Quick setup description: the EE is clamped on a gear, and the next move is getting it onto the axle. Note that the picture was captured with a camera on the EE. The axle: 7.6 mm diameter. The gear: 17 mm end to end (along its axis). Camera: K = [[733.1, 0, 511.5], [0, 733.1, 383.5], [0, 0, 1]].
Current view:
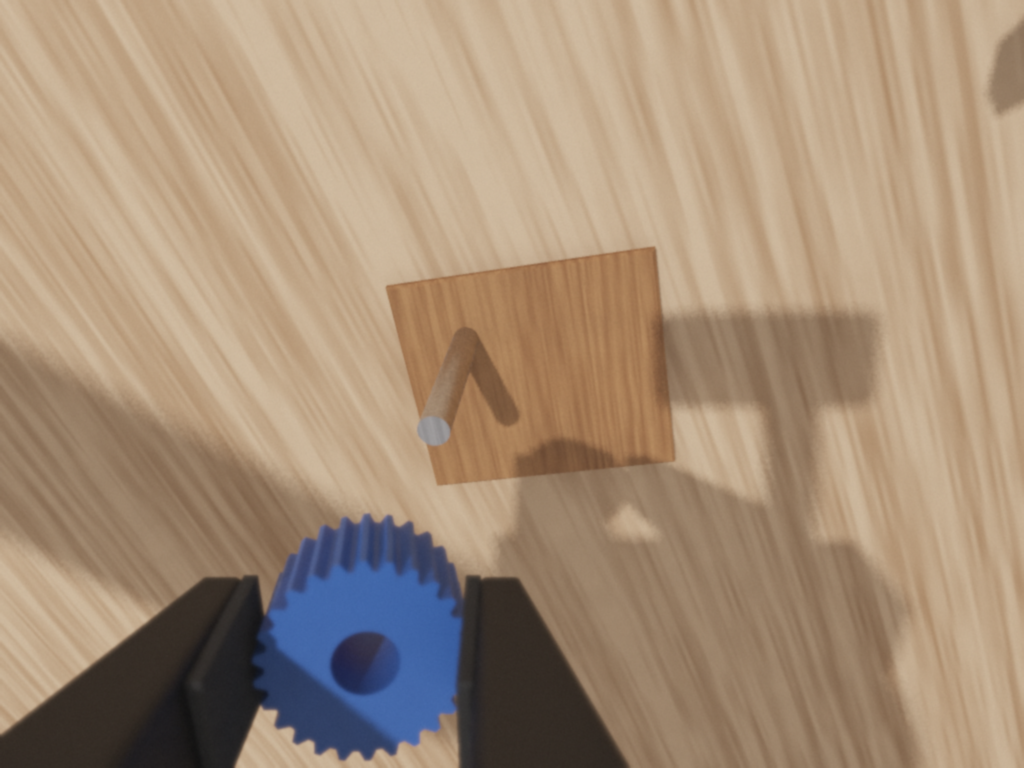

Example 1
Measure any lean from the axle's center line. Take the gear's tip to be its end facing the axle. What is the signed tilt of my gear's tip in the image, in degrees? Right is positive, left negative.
-8°
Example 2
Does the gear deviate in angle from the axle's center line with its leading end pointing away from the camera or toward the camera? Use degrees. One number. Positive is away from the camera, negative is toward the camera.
21
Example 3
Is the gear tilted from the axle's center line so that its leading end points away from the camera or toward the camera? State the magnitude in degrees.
away, 21 deg
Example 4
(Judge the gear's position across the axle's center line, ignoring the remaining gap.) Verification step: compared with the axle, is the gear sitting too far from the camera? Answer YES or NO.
NO
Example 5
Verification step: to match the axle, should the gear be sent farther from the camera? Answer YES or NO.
YES
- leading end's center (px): (369, 600)
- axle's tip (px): (433, 431)
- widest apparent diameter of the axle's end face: 34 px
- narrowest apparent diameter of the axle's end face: 28 px
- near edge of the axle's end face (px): (438, 417)
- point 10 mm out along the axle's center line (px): (425, 454)
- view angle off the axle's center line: 32 deg
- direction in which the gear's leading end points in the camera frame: [-0.16, -0.17, 0.97]
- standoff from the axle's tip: 62.6 mm
